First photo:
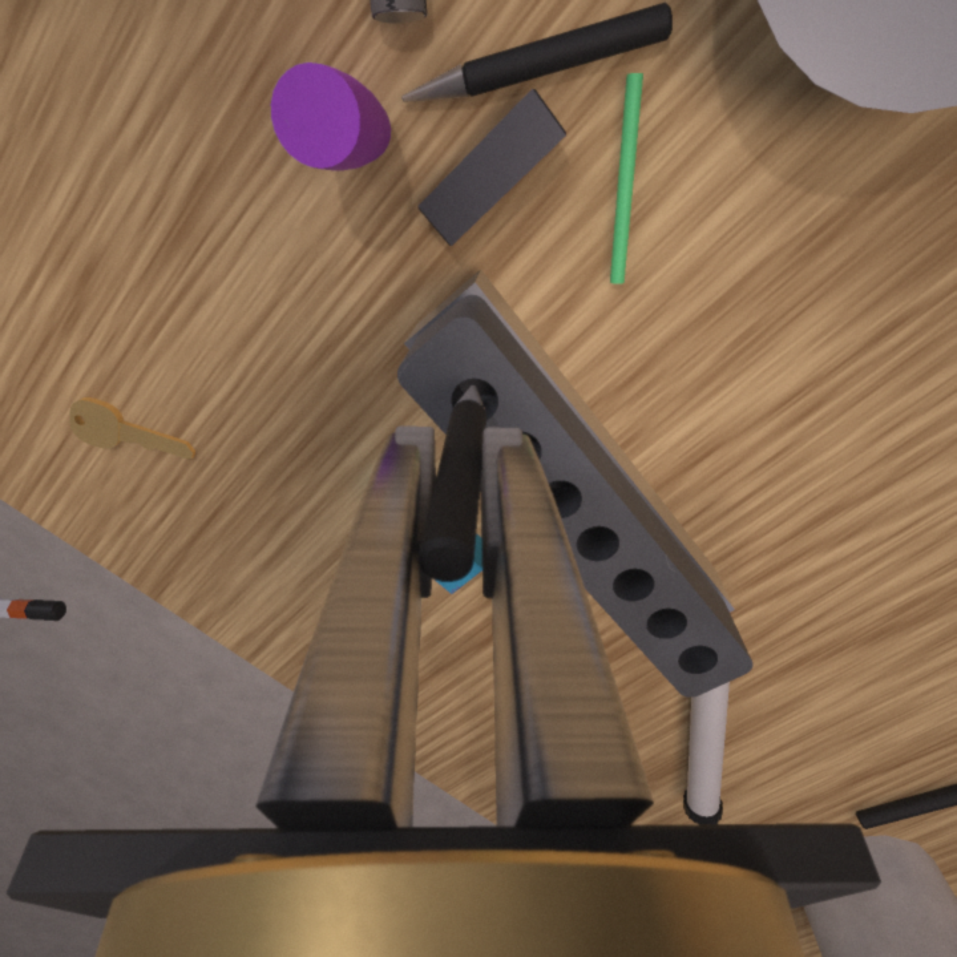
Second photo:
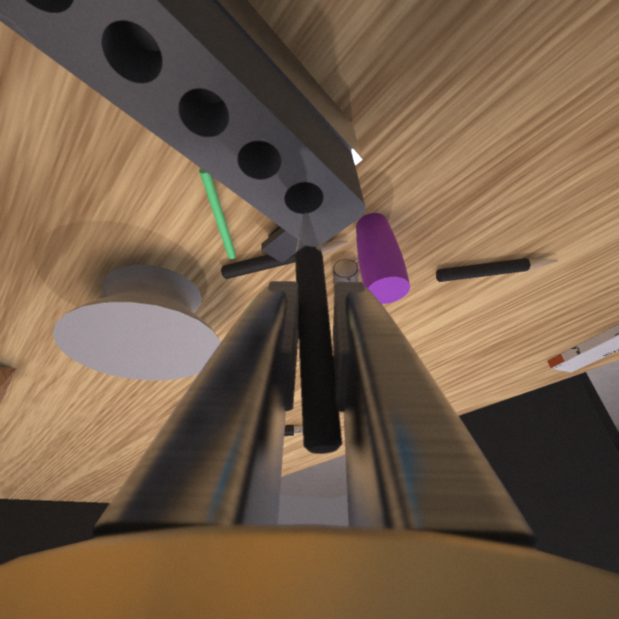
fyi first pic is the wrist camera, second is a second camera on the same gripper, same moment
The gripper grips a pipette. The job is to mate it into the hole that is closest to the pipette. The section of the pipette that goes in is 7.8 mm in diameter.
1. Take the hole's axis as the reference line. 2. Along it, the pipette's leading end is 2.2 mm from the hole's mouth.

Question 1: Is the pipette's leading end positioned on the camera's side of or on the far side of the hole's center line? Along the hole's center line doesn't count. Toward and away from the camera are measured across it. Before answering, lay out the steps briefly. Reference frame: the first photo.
The first photo: tip at (473, 388), hole at (474, 401)
The second photo: tip at (305, 214), hole at (303, 198)
Let g be the gap along the axis, d the offset away from the first photo's camera, and s the offset to the right in the first photo
s ≈ -1.1 mm
In the first photo it looks -3.1 mm out along the axis: 0.36 g + 0.93 d + 0.01 s = -3.1
In the second photo it looks 4.7 mm out along the axis: 0.63 g - 0.76 d - 0.19 s = 4.7
Solving: g = 2.1 mm, d = -4.1 mm
=> Camera's side

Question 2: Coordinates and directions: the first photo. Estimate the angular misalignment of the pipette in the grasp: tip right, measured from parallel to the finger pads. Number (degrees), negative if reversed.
4

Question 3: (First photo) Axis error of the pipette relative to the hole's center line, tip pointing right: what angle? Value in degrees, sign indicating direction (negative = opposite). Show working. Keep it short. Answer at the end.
Tip at (473, 388)
50 mm back along its center line: (457, 487)
If it were straight, that would be at (451, 483)
The difference has a component of 6.8 px right
At about 5.76 px/mm, that's 6.8 / 5.76 = 1.2 mm
Its rear end leans asin(1.2 / 50) = 1° that way, so its tip points left
=> -1

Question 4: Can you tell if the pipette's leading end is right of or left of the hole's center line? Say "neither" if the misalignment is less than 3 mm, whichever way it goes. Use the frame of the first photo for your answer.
neither
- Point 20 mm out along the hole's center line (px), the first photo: (468, 432)
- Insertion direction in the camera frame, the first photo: [0.07, -0.46, 0.88]
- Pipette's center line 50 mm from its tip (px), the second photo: (316, 354)
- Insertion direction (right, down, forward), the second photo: [-0.07, -0.81, 0.58]
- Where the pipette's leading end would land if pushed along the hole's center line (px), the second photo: (305, 209)
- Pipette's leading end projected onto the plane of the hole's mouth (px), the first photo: (474, 385)
